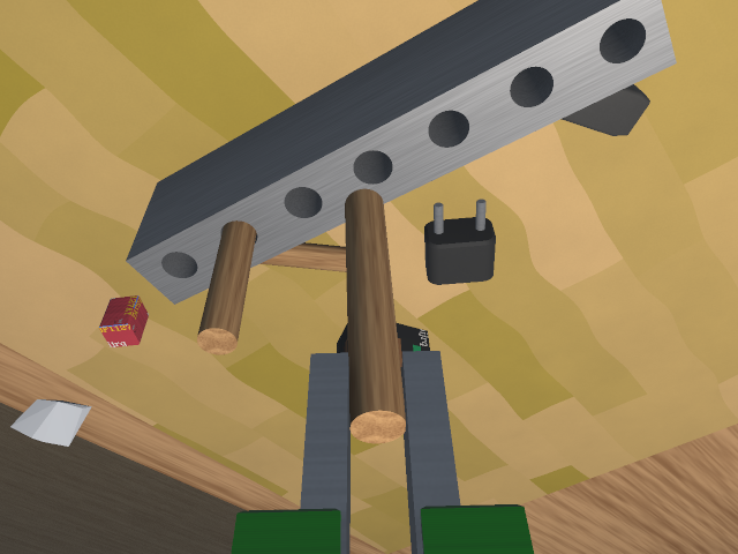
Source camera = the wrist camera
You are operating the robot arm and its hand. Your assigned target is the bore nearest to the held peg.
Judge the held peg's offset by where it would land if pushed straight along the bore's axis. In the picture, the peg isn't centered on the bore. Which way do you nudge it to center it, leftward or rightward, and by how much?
Rightward, 3.4 mm

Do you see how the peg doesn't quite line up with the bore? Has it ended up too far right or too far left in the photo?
It's ended up too far left.

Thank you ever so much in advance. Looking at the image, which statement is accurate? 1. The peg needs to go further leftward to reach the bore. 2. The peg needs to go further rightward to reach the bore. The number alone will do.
2
